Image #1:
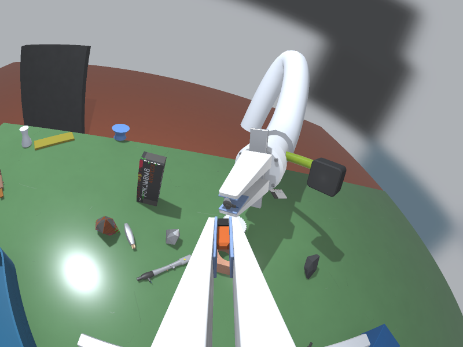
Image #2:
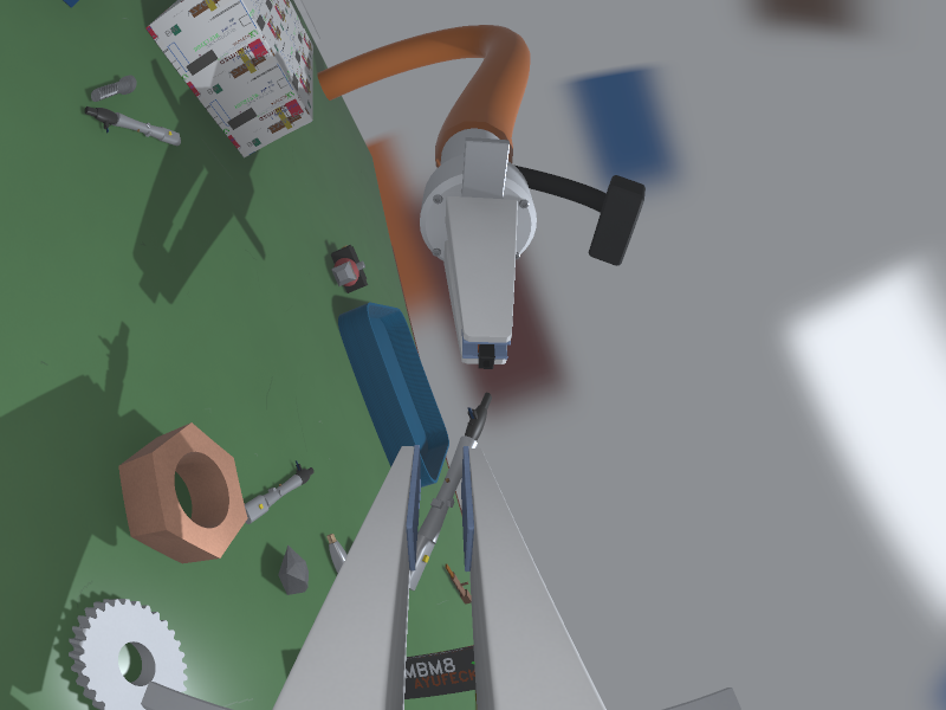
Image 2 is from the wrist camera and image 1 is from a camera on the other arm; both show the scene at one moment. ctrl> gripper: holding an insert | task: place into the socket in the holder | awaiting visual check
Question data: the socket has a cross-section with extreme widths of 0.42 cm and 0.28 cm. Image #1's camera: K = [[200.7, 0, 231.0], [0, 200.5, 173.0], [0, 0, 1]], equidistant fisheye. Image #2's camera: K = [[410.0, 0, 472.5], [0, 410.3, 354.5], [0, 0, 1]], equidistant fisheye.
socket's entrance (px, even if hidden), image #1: (223, 221)
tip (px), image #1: (228, 207)
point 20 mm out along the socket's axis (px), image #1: (223, 204)
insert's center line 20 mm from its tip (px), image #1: (227, 202)
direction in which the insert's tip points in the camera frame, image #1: [0.05, 0.05, -1.00]
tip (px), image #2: (488, 395)
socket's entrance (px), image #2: (486, 363)
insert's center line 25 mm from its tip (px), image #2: (462, 457)
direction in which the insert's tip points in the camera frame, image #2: [0.35, -0.71, 0.61]
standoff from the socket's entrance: 16.7 mm
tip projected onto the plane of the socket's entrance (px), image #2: (486, 358)
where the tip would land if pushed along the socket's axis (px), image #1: (228, 221)
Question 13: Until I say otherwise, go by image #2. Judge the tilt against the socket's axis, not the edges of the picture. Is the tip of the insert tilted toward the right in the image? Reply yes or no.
yes
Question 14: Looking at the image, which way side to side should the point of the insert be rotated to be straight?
Left
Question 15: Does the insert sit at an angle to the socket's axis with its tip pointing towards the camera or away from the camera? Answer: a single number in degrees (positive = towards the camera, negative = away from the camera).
-2.0
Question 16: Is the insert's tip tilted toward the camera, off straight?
No.
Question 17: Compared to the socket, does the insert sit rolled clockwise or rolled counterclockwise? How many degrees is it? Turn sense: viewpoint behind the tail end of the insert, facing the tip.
Unclear from this view: probably between 4.0° clockwise and 37.0° counterclockwise. A closer look or another angle would help.
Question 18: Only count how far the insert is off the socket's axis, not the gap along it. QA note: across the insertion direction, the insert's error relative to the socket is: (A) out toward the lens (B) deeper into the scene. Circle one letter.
A
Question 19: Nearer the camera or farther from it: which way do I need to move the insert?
Farther from it.
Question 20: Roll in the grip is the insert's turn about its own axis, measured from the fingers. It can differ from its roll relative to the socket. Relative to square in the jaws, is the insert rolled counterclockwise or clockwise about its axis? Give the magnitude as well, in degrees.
Unclear from this view: somewhere between 9.0° counterclockwise and 51.0° counterclockwise. I'd look again from closer, or from another side.
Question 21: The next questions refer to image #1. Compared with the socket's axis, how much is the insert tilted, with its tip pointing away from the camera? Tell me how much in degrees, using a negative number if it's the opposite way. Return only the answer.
-21.5
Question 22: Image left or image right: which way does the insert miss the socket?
Image right
